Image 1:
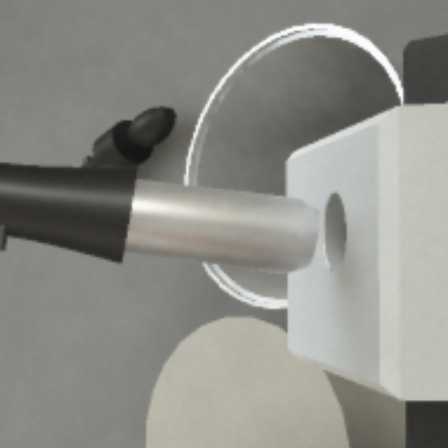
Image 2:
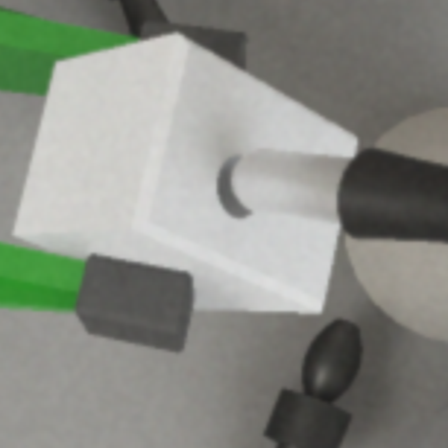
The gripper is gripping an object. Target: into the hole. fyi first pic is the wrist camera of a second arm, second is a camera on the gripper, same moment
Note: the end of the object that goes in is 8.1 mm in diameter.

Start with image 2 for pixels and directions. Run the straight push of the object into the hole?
No. Swing the object's back end 10° up in the image, pivoting on its tip. Move the object 1.1 mm down in the image and 0.9 mm away from the camera. Then guide it straight in.
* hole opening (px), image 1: (334, 232)
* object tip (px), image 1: (311, 238)
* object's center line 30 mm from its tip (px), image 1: (20, 201)
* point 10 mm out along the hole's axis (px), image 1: (230, 235)
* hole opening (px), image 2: (239, 187)
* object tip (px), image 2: (248, 178)
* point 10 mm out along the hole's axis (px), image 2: (301, 181)
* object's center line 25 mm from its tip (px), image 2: (419, 201)
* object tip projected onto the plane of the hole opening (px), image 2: (234, 179)
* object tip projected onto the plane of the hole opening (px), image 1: (337, 238)
